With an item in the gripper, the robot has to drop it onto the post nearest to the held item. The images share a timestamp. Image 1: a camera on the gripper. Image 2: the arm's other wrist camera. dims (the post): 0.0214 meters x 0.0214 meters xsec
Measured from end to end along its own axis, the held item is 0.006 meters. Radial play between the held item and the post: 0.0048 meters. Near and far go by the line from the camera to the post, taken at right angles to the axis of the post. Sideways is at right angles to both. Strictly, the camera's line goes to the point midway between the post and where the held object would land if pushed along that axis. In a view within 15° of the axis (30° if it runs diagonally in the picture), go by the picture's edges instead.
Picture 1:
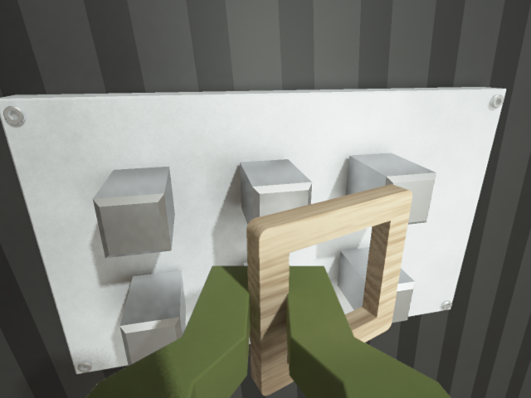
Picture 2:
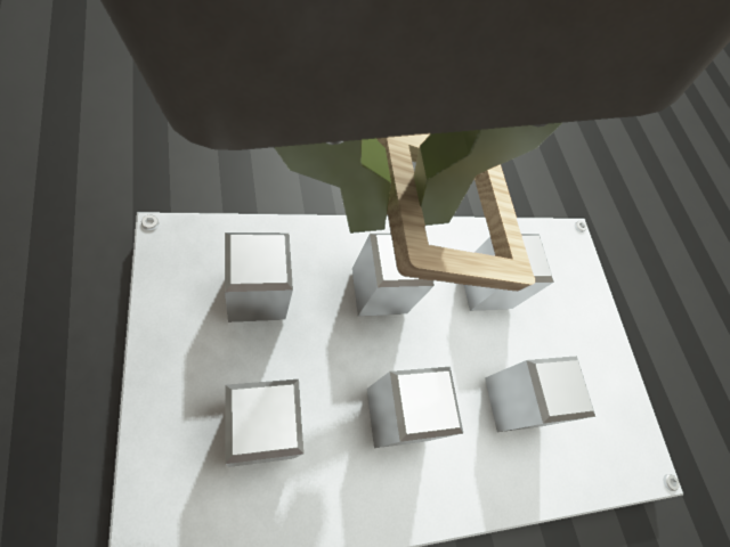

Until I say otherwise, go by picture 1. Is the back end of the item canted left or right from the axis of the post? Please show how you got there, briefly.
Leading end at (325, 278)
10 mm back along its center line: (352, 300)
If it were straight, that would be at (340, 303)
The difference has a component of 12.3 px right
At about 3.97 px/mm, that's 12.3 / 3.97 = 3.1 mm
Its back end leans asin(3.1 / 10) = 18° that way, so its leading end points left
Final answer: Right
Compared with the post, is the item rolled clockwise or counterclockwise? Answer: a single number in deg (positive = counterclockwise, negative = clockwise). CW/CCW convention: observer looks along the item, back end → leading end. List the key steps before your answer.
Across its leading end, its midline runs from (248, 308) to (385, 255)
Matched to the post, that would run from (248, 308) to (385, 255)
So it's rolled about 0°
Final answer: 0
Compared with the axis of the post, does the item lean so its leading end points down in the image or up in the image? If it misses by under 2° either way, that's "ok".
ok
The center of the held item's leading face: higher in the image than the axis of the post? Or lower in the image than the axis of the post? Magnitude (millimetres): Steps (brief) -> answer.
Leading end at (325, 278), post at (283, 214)
Gap along the axis ≈ 35.0 mm
Pushed straight on, it lands at (288, 221)
Its miss has a component of 7.1 px down in the image
Scale that way ≈ 2.53 px/mm
Offset = 7.1 / 2.53 = 2.8 mm
Final answer: Lower, 2.8 mm
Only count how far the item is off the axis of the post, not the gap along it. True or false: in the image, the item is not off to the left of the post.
True
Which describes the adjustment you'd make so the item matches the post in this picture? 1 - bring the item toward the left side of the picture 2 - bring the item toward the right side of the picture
1
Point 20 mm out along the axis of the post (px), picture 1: (301, 242)
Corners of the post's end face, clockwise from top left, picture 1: (259, 193), (308, 189), (306, 233), (260, 238)
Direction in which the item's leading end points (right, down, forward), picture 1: [-0.51, -0.31, 0.80]
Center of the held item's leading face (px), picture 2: (448, 213)
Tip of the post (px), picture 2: (403, 256)
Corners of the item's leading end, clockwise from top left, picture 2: (371, 130), (485, 167), (521, 292), (396, 276)
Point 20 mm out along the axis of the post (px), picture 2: (422, 229)
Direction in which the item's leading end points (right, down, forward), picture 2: [-0.52, 0.41, 0.75]
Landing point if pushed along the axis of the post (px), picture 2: (409, 263)
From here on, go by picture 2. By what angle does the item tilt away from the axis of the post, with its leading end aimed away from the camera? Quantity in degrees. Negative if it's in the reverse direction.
-13
